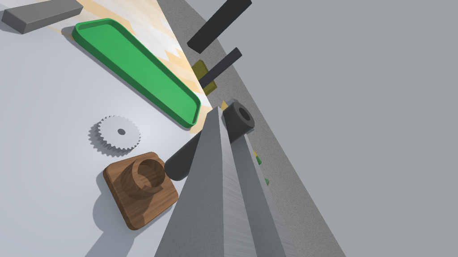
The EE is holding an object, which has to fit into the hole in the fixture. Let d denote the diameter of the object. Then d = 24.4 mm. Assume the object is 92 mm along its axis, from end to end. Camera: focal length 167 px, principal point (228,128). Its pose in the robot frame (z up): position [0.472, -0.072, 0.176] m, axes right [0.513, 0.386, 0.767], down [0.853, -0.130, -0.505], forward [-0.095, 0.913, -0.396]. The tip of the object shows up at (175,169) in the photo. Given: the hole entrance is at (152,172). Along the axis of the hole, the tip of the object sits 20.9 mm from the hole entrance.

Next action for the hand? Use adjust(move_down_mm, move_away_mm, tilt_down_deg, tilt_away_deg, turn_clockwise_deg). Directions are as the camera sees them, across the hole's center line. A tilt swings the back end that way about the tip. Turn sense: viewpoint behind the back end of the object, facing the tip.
adjust(-9.9, -7.1, 5, 4, 0)
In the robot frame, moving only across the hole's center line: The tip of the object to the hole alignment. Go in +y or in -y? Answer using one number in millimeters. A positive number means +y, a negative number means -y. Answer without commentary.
-8.1
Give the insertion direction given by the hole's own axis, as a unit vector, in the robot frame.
[0.00, 0.00, -1.00]
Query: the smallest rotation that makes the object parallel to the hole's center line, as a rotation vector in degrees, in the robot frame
[-4, 4, 0]
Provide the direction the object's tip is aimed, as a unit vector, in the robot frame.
[0.07, 0.07, -0.99]
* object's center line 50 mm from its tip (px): (208,143)
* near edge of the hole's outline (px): (140,180)
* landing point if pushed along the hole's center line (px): (162,177)
